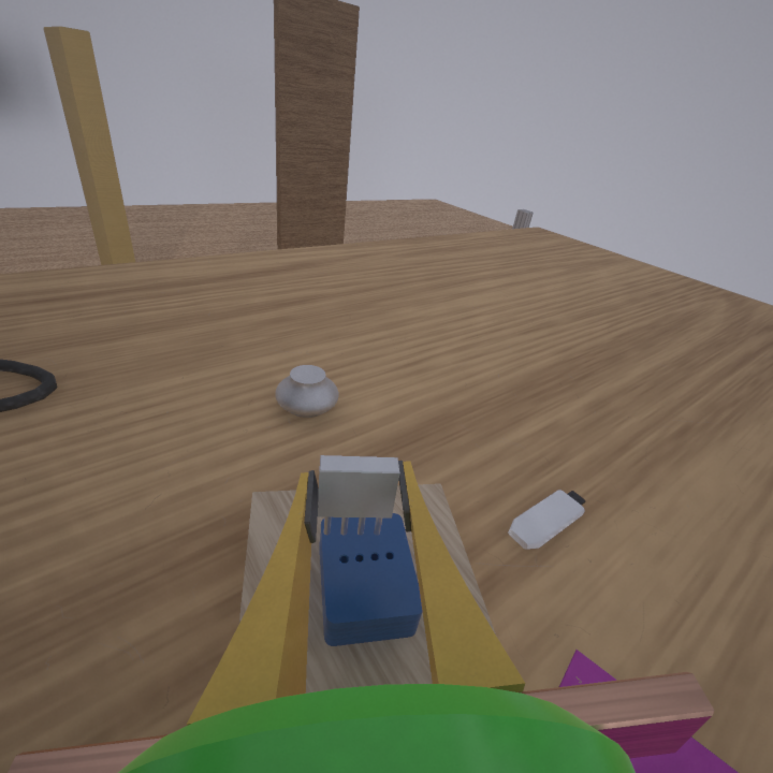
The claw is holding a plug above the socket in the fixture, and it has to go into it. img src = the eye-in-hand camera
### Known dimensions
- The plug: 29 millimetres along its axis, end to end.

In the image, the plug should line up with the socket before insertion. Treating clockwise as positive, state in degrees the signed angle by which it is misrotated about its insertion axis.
+5°

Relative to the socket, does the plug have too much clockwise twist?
Yes.

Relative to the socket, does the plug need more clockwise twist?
No.

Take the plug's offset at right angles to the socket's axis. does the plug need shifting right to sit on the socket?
yes

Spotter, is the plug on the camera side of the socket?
Yes
